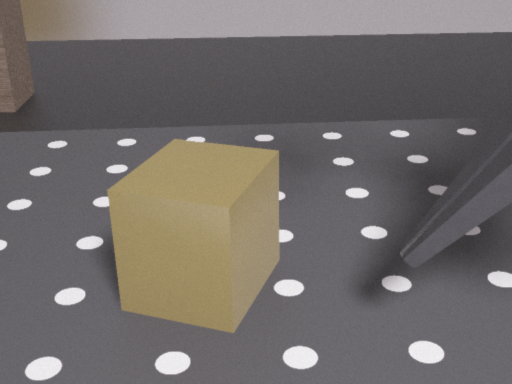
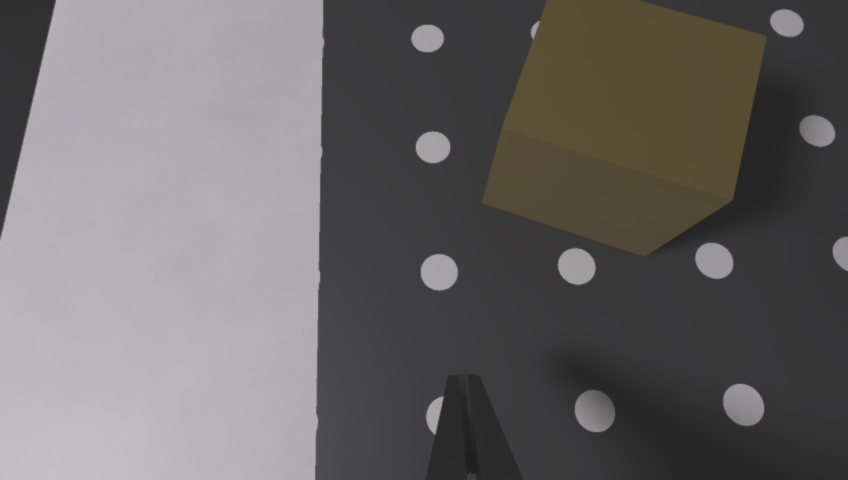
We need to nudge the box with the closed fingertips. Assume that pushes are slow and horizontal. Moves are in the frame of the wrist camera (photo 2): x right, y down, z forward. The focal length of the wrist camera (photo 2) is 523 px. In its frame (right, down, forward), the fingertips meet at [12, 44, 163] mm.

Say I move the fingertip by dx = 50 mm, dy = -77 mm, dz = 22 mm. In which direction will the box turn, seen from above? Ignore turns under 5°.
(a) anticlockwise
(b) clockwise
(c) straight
c
